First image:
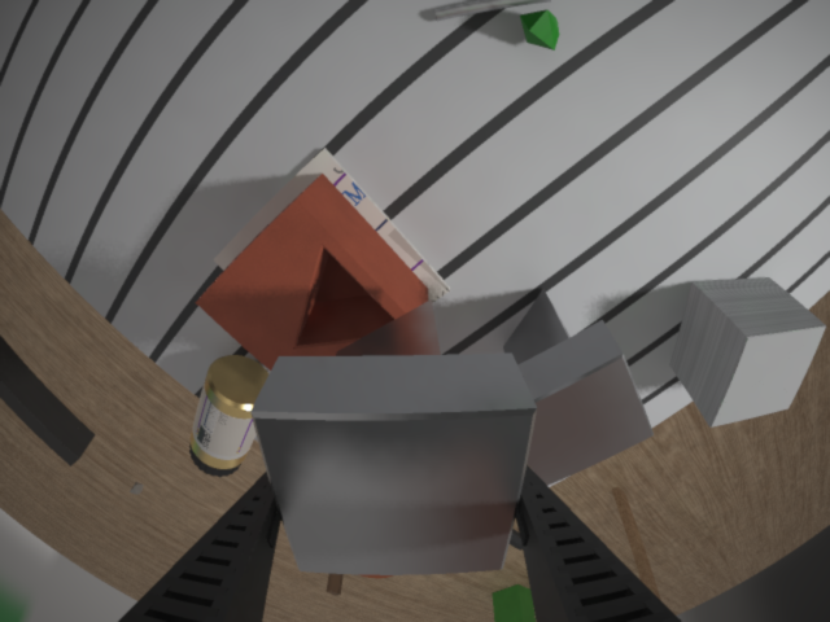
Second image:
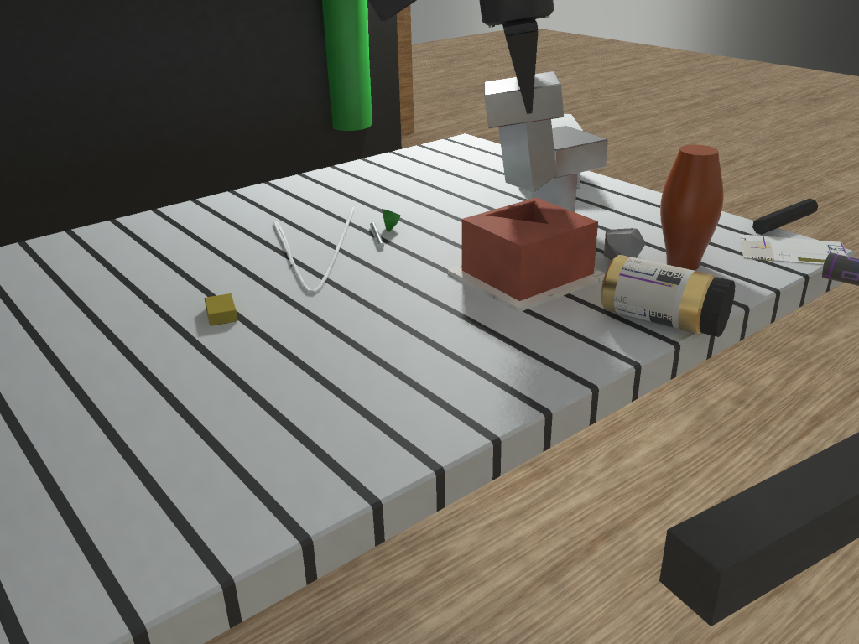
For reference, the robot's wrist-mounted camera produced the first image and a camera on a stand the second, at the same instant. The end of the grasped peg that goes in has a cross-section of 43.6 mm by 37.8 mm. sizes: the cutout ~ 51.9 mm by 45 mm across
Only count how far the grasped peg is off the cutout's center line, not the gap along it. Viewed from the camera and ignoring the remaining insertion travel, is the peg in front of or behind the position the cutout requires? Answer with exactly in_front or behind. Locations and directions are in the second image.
behind
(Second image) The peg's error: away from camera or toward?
Away from the camera.
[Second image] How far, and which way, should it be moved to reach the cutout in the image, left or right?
6.2 mm left
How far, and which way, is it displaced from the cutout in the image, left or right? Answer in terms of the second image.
6.2 mm right
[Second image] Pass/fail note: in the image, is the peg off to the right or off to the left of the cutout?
Off to the right
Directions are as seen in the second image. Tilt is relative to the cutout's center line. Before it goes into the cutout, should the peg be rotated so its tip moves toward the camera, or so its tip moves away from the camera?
It should be rotated so its tip moves away from the camera.
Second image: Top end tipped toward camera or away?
away
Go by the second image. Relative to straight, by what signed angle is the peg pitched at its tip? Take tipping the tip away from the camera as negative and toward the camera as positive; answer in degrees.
+2°
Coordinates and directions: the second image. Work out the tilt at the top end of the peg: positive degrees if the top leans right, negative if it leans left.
-8°
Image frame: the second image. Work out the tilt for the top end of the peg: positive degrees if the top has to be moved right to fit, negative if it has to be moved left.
+8°
